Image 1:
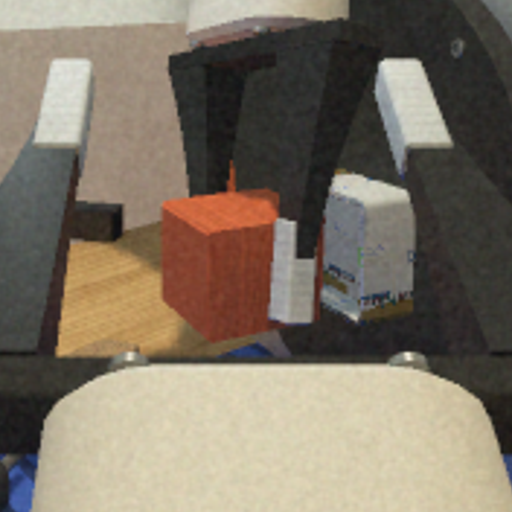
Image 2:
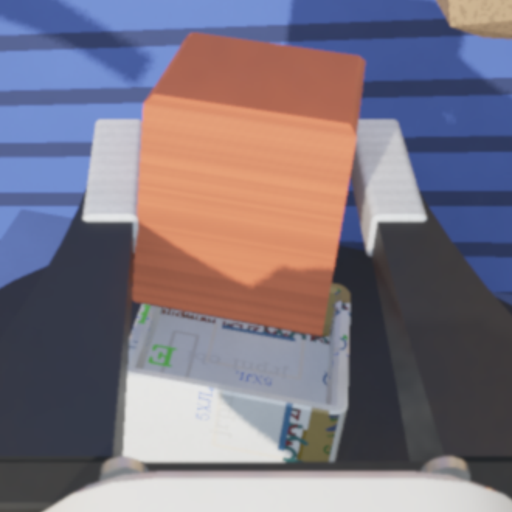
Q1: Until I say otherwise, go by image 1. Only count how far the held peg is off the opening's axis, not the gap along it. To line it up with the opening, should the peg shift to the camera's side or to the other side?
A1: the other side

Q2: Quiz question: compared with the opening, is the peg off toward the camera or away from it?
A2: Toward it

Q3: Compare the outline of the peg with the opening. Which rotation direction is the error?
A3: Clockwise

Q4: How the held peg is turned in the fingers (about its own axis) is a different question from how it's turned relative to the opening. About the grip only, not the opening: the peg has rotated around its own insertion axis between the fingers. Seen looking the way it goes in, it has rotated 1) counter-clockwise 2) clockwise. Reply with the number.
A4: 2

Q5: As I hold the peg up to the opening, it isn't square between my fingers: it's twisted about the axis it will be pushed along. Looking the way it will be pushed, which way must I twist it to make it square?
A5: Counterclockwise

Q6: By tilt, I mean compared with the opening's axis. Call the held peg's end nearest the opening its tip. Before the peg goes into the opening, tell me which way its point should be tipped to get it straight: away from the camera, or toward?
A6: Toward
